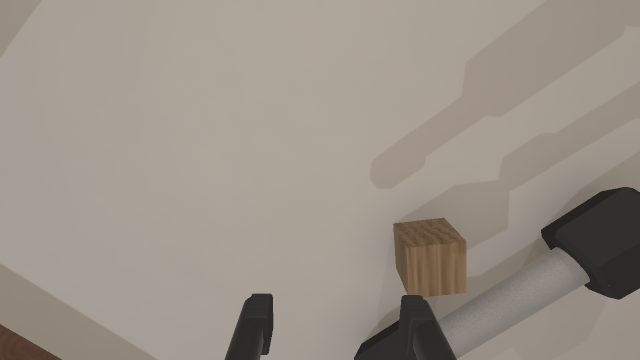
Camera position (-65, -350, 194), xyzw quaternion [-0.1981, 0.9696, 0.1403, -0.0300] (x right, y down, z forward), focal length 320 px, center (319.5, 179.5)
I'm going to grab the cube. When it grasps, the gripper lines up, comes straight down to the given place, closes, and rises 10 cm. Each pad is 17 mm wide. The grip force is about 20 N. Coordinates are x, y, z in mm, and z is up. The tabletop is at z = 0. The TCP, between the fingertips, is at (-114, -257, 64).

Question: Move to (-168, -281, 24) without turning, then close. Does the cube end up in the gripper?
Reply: Yes.

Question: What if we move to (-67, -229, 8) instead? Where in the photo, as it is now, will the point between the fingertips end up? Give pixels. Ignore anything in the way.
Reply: (250, 263)

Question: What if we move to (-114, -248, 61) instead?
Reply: (329, 321)

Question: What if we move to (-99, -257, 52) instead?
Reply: (309, 285)

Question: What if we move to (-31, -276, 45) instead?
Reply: (197, 200)
